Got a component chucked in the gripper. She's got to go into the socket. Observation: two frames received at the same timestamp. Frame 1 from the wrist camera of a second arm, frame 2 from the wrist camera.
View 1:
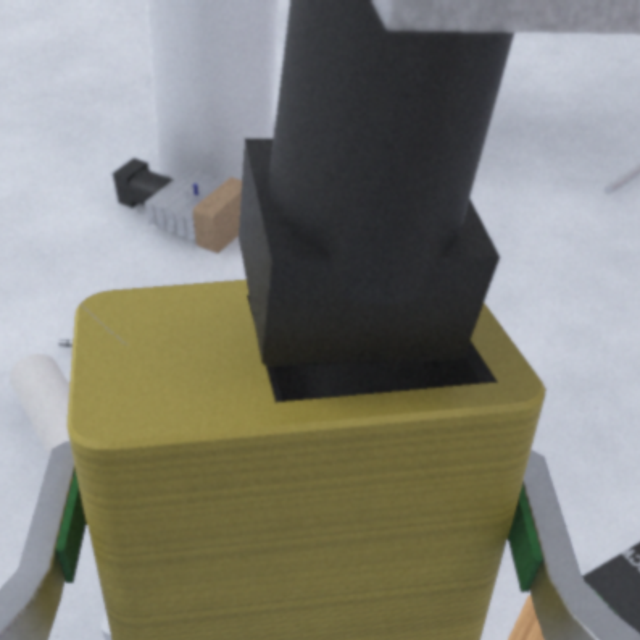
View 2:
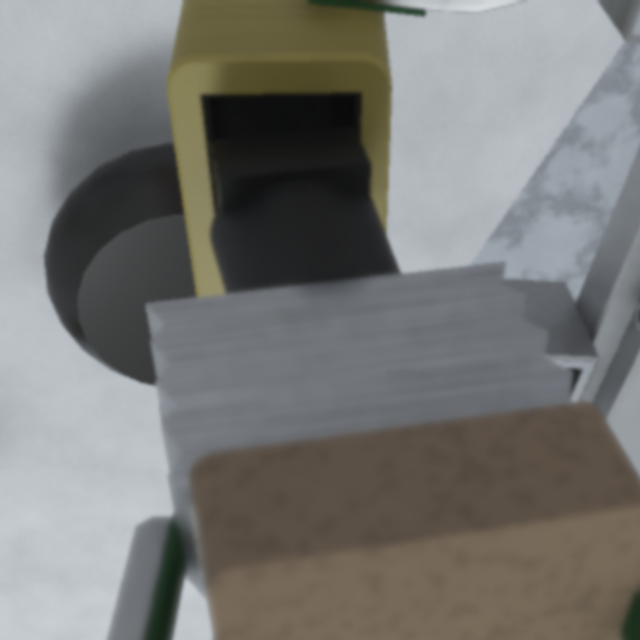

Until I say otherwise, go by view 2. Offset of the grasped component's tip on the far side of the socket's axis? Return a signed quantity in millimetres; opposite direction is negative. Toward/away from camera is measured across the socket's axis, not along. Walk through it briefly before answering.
View 2: tip at (284, 199), socket at (285, 170)
View 1: tip at (343, 301), socket at (361, 334)
Let g be the gap along the axis, d the offset away from view 2's camera, and s the offset to the right in view 2
s ≈ 0.1 mm
In view 2 it looks 3.6 mm out along the axis: 0.49 g + 0.87 d = 3.6
In view 1 it looks 3.0 mm out along the axis: 0.87 g - 0.09 d - 0.49 s = 3.0
Solving: g = 3.7 mm, d = 2.0 mm
So: 2.0

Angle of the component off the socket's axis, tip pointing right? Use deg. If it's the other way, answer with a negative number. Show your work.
Tip at (284, 199)
50 mm back along its center line: (366, 439)
If it were straight, that would be at (275, 470)
The difference has a component of 89.3 px right
At about 9.95 px/mm, that's 89.3 / 9.95 = 9.0 mm
Its rear end leans asin(9.0 / 50) = 10° that way, so its tip points left
So: -10

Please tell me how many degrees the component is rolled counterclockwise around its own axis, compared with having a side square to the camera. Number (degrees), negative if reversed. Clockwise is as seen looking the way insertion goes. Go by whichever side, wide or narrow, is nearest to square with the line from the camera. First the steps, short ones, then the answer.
Across its tip, its midline runs from (219, 206) to (348, 193)
Square to the camera, that would run from (223, 222) to (346, 176)
So it's rolled about 15° clockwise
So: -15
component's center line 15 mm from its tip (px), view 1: (372, 150)
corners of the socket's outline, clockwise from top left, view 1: (255, 298), (425, 284), (485, 377), (283, 396)
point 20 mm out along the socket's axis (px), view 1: (378, 119)
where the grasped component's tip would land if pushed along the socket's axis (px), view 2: (285, 184)
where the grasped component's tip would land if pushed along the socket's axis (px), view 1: (341, 336)

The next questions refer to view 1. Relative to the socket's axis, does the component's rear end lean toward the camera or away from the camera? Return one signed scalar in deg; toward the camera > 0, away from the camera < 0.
9

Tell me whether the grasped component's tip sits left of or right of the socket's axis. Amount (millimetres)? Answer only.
2.0 mm left

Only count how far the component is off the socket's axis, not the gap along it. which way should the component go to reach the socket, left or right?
right
